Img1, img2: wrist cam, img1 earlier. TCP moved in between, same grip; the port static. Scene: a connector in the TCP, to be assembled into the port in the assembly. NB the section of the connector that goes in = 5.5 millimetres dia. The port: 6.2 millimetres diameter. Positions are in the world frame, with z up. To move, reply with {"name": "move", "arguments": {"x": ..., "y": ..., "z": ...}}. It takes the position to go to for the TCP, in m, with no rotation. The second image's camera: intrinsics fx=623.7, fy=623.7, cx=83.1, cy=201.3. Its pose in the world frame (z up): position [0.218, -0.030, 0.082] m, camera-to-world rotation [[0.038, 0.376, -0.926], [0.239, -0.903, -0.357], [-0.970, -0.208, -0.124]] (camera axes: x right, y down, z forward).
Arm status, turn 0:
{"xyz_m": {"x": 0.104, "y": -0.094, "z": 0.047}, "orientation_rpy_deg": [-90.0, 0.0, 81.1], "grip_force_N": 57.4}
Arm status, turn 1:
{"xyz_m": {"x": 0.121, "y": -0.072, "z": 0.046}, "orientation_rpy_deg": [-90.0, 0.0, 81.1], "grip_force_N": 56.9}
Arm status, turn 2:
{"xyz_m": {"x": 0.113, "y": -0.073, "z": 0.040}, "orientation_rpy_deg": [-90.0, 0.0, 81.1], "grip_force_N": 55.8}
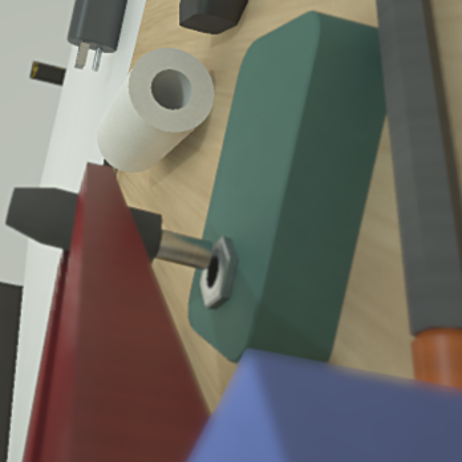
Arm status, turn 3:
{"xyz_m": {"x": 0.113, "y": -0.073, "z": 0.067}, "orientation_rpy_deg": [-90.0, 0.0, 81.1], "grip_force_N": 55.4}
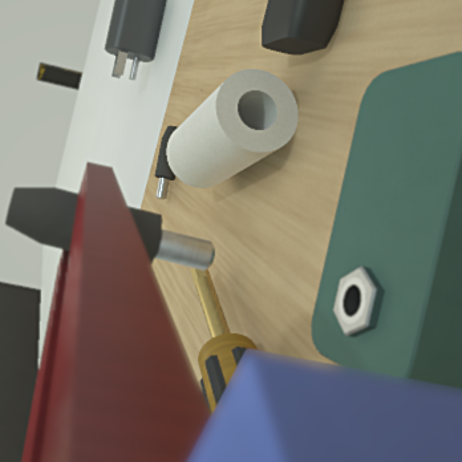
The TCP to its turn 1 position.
{"name": "move", "arguments": {"x": 0.121, "y": -0.072, "z": 0.046}}
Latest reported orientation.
[-90.0, 0.0, 81.1]
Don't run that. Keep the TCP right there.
{"name": "move", "arguments": {"x": 0.113, "y": -0.073, "z": 0.067}}
